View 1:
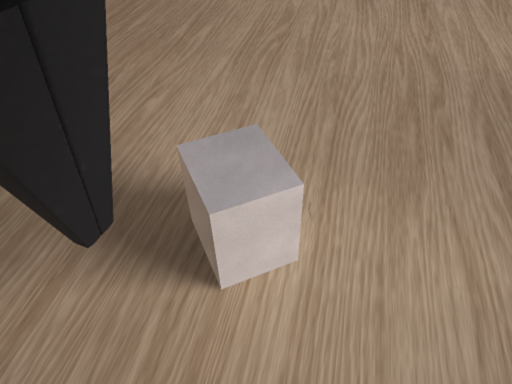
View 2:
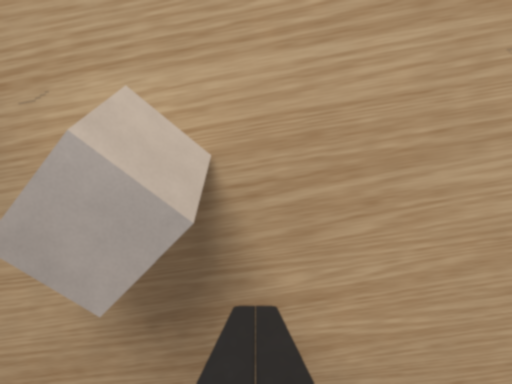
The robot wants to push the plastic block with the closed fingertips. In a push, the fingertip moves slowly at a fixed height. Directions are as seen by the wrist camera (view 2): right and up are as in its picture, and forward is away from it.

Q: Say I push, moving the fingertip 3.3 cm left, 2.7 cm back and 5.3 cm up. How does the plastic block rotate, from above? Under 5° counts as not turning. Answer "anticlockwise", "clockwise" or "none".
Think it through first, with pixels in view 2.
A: The push goes from [255, 311] to [138, 154].
In view 2, it goes mostly up.
The center of mass is at [113, 194]. Projected to the push's height, it's at [100, 213].
The push's line passes right of the center of mass.
Pushing up, right of the center of mass, turns it counterclockwise.
Answer: anticlockwise
